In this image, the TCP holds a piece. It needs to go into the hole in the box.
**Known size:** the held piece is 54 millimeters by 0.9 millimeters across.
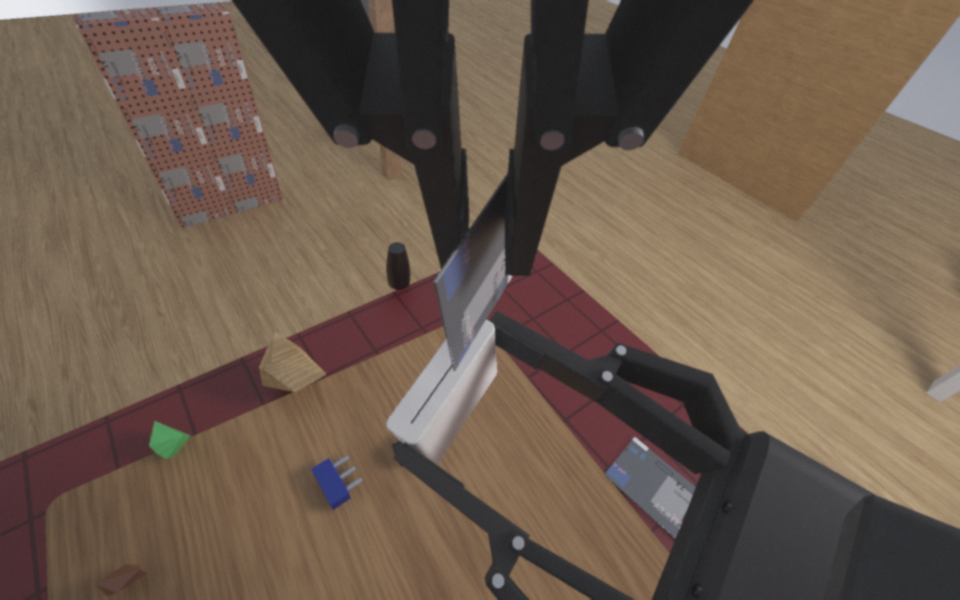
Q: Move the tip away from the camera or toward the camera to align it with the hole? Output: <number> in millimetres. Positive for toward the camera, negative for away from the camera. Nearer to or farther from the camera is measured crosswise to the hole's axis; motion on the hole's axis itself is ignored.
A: +17.0

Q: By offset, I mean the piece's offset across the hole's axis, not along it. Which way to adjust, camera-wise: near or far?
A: Near.

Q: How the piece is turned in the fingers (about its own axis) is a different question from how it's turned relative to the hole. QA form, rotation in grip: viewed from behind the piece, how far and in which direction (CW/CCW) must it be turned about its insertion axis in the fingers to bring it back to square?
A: 28° CCW

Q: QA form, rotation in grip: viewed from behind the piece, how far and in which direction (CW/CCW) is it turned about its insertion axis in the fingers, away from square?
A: 28° CW

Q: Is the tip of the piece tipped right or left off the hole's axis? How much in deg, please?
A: left, 2 degrees

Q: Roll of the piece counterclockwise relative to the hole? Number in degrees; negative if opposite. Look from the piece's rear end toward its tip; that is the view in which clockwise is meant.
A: +4

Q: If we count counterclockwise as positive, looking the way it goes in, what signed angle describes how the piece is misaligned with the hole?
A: 4°

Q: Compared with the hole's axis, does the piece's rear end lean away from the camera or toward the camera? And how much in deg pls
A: toward, 4 degrees

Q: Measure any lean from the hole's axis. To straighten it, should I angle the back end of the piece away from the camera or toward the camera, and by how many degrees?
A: Away from the camera, 4 degrees

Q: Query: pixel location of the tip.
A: [483, 321]

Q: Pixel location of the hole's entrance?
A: [446, 372]

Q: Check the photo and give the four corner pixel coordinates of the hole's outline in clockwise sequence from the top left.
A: [476, 328], [478, 329], [413, 422], [411, 420]

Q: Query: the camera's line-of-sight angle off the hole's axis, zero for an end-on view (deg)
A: 21 degrees

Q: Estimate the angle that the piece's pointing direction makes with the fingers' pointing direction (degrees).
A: 0 degrees

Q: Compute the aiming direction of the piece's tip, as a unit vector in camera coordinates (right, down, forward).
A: [0.01, 0.42, 0.91]

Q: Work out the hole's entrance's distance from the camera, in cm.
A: 20.6 cm

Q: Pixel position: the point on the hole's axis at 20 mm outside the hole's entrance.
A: [440, 356]

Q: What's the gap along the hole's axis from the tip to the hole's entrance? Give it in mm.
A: 9.0 mm

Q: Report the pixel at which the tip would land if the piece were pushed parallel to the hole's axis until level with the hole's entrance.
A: [484, 330]

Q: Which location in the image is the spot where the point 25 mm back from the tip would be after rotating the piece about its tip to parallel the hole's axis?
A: [481, 295]
